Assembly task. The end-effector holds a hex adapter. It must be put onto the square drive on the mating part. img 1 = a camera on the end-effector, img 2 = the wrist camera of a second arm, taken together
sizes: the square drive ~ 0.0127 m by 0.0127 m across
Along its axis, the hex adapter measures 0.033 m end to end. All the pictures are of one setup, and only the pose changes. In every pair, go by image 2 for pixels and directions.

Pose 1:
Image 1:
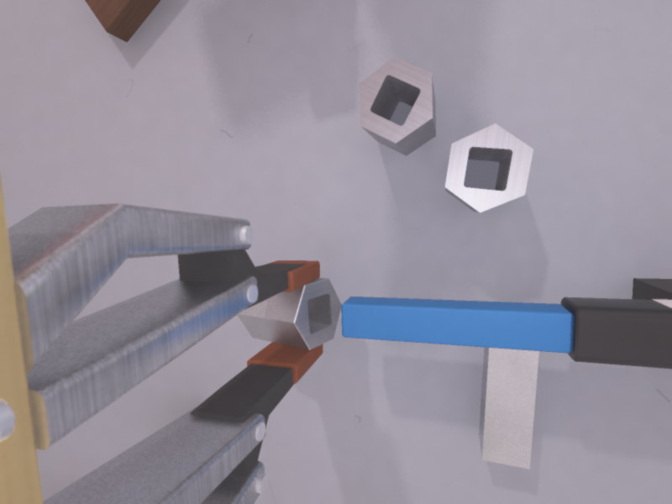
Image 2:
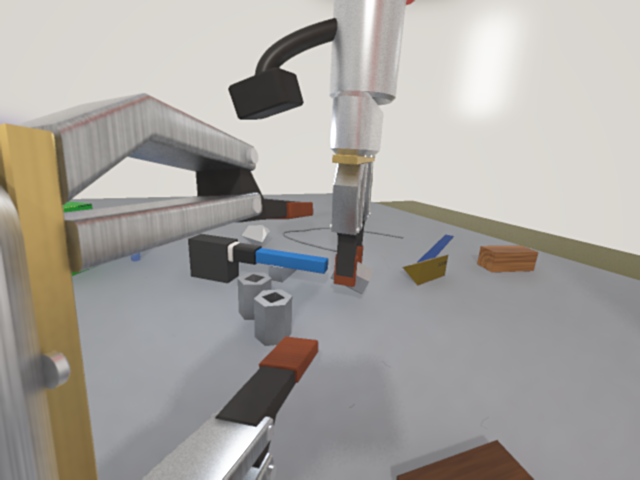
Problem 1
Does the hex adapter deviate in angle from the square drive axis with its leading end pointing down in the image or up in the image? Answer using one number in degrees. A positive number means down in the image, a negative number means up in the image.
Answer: -18

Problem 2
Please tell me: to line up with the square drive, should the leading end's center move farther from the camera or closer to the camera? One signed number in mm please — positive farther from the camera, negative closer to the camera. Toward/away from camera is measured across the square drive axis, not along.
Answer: 1.5

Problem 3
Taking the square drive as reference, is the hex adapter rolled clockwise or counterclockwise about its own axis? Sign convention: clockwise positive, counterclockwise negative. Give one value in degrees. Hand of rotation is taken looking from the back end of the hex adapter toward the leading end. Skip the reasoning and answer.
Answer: 0
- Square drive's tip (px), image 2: [326, 265]
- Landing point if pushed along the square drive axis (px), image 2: [326, 264]
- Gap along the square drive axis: 9.6 mm

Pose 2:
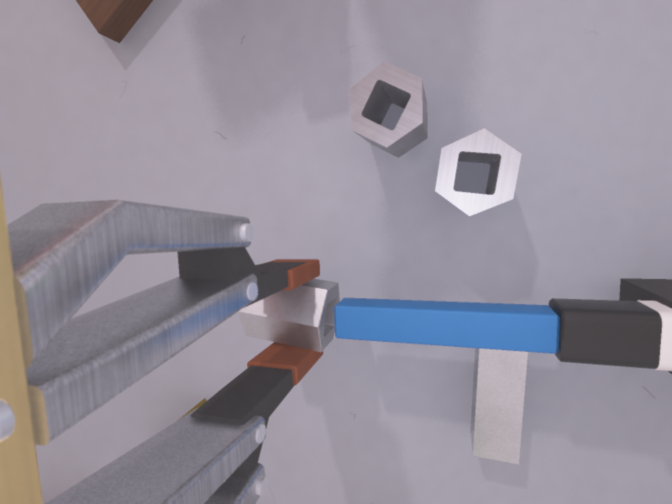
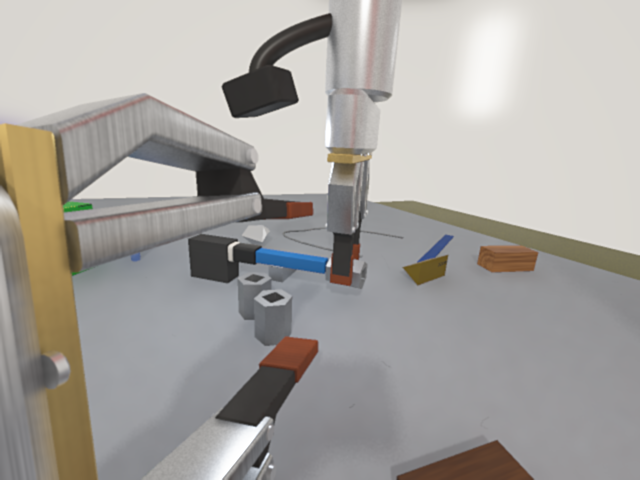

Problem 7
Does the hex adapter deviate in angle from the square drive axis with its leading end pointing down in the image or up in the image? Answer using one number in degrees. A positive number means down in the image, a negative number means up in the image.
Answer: -3

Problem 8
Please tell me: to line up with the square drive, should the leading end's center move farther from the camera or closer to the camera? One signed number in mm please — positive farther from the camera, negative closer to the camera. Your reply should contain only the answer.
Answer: -1.2

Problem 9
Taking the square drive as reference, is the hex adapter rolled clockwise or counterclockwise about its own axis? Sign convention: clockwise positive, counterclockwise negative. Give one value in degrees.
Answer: -1
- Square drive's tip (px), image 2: [326, 265]
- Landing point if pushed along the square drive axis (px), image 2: [326, 267]
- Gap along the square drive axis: 3.9 mm

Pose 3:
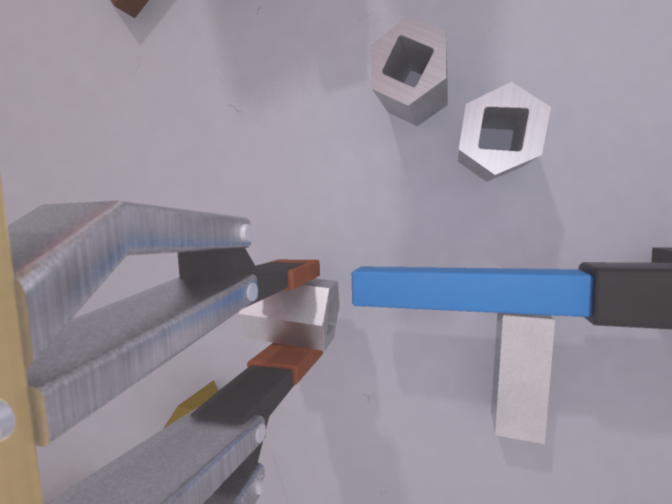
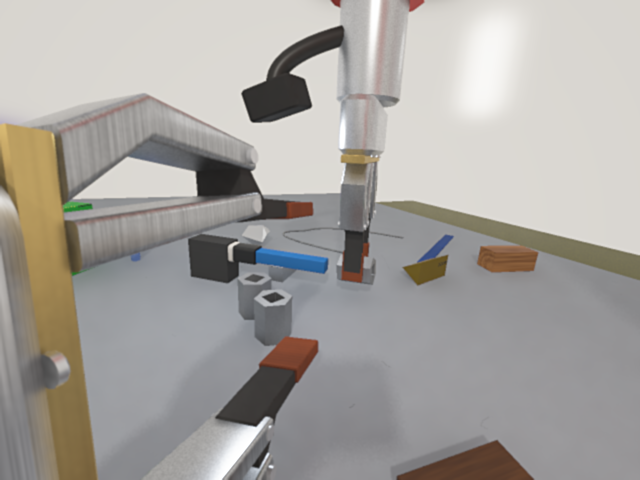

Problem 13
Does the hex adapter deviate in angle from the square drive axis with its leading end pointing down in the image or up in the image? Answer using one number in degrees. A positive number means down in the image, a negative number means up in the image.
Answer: 2

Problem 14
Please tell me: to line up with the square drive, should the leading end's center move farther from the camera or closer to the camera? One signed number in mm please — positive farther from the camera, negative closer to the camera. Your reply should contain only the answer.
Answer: -14.0

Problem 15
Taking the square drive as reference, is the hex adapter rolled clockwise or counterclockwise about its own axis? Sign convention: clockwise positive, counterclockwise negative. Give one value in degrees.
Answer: 0
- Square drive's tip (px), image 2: [326, 265]
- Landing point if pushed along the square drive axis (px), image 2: [330, 265]
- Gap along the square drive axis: 11.2 mm

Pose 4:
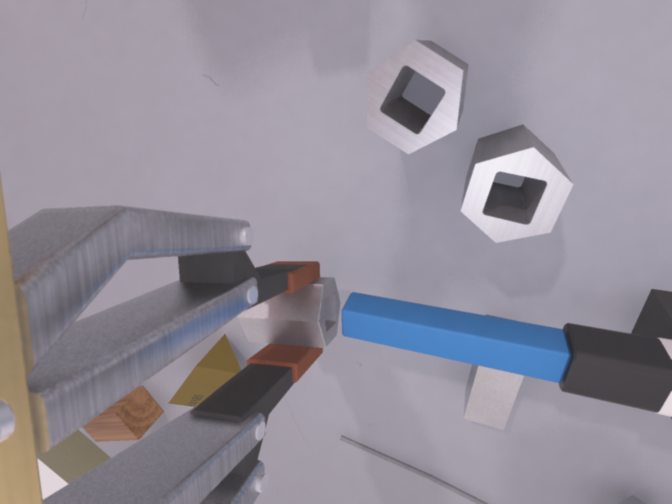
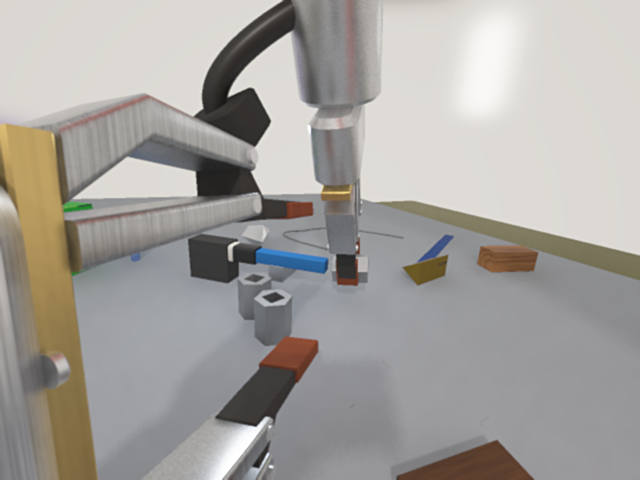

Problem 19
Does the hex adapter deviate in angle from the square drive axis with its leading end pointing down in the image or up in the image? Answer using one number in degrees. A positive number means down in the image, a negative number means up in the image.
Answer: 7

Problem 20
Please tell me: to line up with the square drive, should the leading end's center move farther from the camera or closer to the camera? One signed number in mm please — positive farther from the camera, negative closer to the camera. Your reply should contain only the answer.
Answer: -1.5

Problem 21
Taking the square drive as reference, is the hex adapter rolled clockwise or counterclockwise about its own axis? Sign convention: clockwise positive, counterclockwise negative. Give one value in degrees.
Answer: -22
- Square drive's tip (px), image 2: [326, 265]
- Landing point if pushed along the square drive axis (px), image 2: [327, 266]
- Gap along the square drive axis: 6.8 mm

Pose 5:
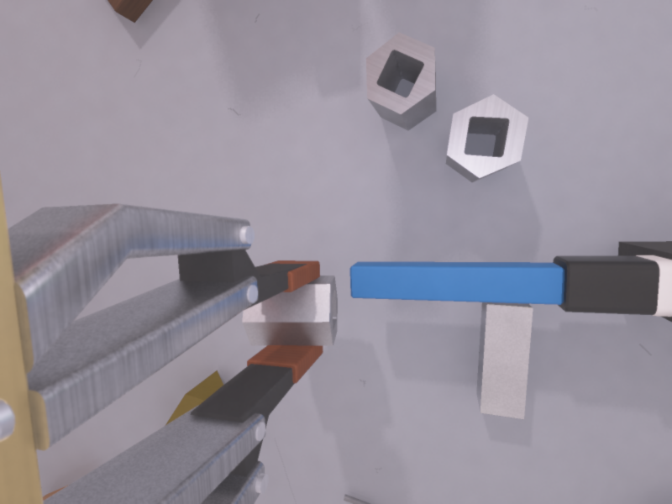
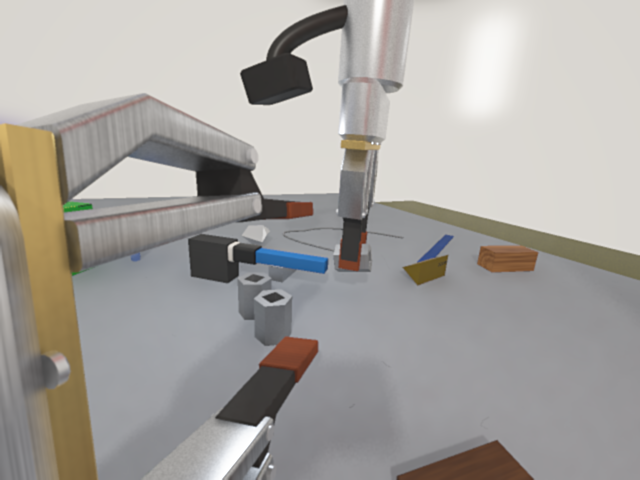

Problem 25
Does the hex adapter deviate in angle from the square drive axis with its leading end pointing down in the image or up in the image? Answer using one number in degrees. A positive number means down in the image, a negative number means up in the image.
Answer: 9

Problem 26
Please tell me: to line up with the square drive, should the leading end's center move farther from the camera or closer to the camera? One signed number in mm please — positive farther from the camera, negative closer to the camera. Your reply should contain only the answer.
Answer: -8.8

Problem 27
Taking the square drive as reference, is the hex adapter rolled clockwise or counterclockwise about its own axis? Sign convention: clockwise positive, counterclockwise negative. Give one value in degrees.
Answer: 2
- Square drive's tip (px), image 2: [326, 265]
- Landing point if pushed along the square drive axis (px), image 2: [330, 257]
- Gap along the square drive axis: 7.1 mm
